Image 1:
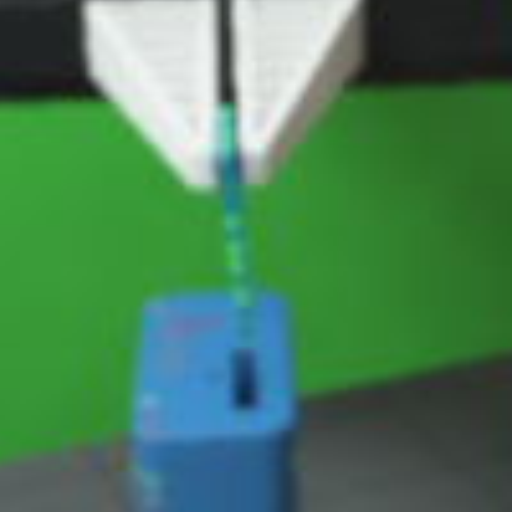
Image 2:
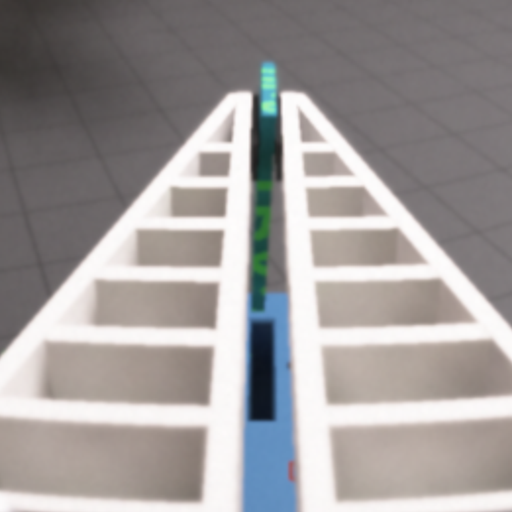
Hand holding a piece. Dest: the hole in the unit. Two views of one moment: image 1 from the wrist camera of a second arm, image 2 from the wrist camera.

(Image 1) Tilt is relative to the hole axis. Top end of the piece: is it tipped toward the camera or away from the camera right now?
toward
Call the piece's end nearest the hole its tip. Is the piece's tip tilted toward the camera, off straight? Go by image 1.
No.
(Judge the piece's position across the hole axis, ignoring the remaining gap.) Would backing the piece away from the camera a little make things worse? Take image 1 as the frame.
No
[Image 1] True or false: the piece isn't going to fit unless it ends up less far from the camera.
False
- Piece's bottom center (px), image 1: x=244, y=313
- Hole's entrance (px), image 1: x=245, y=376
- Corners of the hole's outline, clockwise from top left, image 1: x=233, y=347, x=256, y=345, x=258, y=407, x=233, y=408
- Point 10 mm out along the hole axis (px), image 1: x=242, y=321
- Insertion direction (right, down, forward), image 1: [0.03, 0.95, 0.32]
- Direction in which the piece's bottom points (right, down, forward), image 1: [0.09, 0.92, 0.38]
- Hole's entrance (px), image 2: x=260, y=366
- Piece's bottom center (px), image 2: x=257, y=272
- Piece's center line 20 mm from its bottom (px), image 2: x=264, y=160
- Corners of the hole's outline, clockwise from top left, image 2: x=249, y=319, x=273, y=319, x=273, y=419, x=246, y=419
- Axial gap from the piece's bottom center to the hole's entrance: 14.2 mm
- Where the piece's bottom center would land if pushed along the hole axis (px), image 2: x=258, y=341
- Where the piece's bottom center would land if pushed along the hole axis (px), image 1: x=248, y=392
